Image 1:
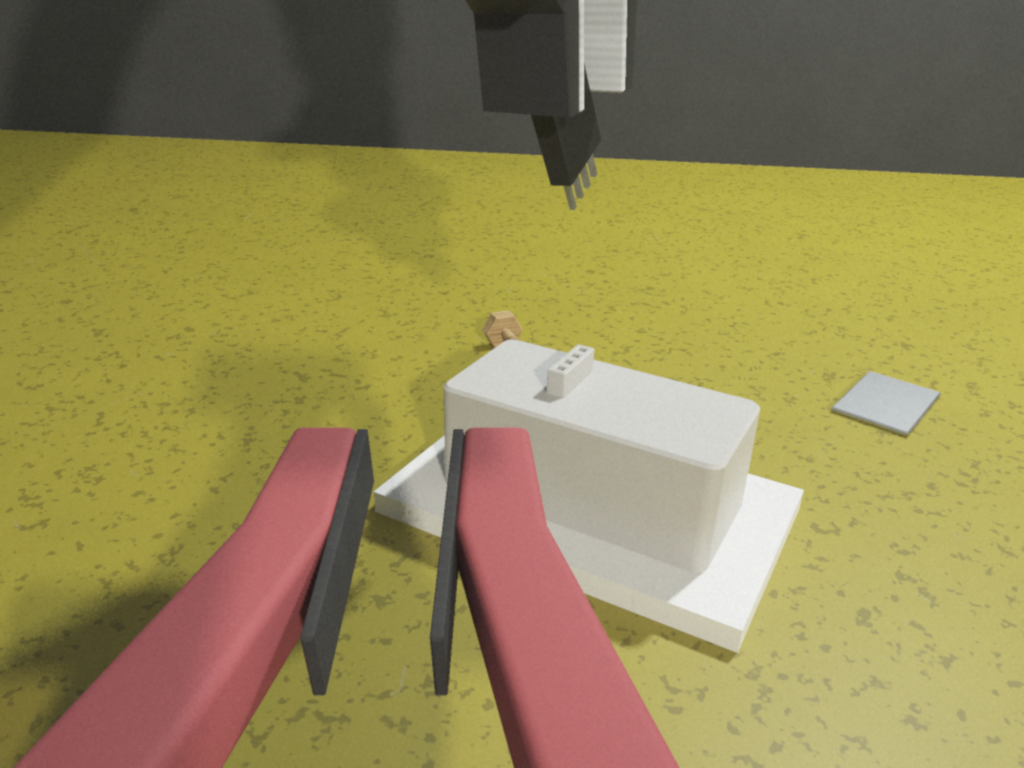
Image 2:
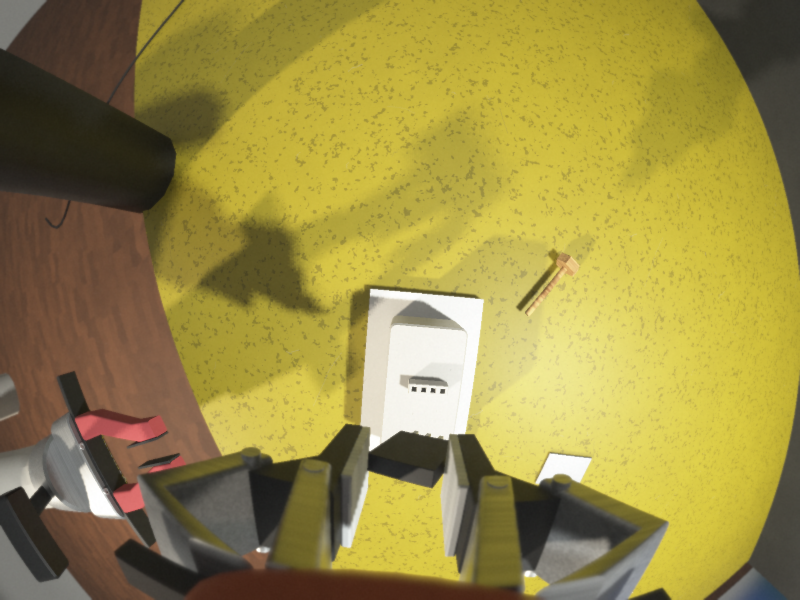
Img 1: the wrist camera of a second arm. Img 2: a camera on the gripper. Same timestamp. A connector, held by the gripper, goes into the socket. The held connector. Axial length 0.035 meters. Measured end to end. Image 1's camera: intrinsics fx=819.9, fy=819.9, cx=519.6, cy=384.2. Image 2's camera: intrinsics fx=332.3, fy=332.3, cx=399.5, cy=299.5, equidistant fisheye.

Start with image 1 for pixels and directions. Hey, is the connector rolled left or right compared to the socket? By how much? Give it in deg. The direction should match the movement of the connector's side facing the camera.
right, 1°

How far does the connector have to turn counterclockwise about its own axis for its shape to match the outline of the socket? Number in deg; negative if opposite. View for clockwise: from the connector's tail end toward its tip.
-1

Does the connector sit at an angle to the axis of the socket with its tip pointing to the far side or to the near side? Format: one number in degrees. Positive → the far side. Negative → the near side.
19

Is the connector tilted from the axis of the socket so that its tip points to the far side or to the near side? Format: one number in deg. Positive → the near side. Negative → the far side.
-19

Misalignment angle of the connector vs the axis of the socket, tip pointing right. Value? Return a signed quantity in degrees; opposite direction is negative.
15

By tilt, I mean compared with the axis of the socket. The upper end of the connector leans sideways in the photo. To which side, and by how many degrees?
Left, 15°

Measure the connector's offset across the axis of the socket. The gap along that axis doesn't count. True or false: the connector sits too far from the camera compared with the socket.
False
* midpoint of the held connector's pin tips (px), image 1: (583, 191)
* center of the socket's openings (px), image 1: (571, 358)
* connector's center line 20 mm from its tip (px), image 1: (567, 126)
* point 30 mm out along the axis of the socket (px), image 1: (577, 264)
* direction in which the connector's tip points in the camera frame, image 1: [0.26, 0.68, 0.68]
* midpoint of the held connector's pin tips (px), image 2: (435, 436)
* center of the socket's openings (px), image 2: (428, 390)
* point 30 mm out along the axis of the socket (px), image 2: (433, 412)
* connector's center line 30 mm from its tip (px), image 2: (405, 464)
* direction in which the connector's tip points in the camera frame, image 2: [0.39, 0.08, 0.92]
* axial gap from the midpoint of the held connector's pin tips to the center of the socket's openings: 52 mm
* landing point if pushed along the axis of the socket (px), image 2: (426, 391)
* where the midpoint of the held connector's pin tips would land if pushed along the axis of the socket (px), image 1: (573, 360)

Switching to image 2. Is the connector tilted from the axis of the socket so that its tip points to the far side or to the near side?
far side

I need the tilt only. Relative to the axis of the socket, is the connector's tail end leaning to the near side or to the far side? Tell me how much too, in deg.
near side, 14°
